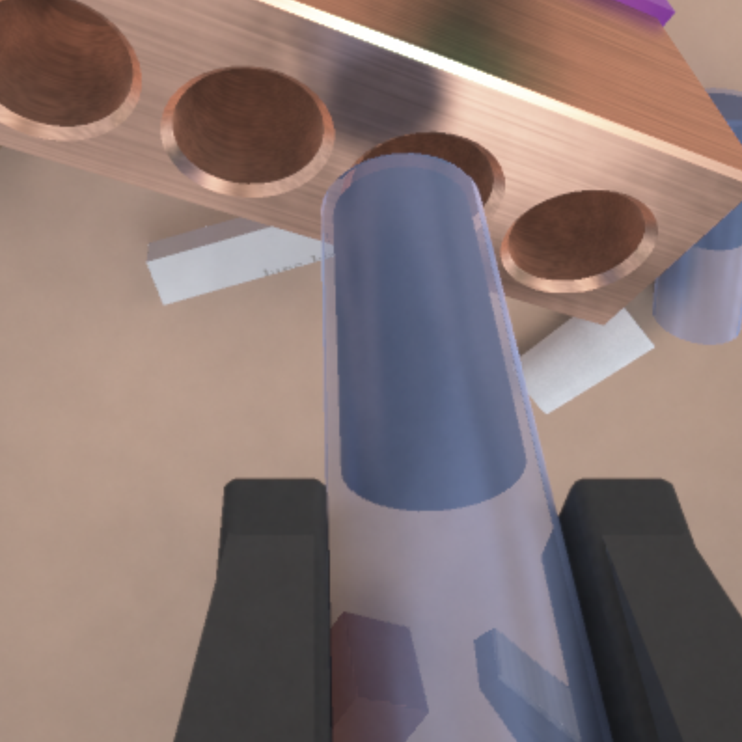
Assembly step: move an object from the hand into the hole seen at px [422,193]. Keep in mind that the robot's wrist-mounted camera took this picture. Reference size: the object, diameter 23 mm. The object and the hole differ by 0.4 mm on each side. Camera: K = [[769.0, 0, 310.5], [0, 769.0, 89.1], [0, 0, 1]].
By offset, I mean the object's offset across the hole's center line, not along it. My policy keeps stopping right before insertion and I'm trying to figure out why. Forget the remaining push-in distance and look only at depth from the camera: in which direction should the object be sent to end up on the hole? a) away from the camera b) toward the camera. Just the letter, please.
a

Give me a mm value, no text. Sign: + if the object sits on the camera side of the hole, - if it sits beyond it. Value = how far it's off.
10

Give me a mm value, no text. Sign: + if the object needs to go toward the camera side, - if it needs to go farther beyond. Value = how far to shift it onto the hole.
-10

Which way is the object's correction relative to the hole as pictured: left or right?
Right

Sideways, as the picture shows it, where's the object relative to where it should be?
Too far left

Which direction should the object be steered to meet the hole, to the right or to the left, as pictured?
It should be steered to the right.
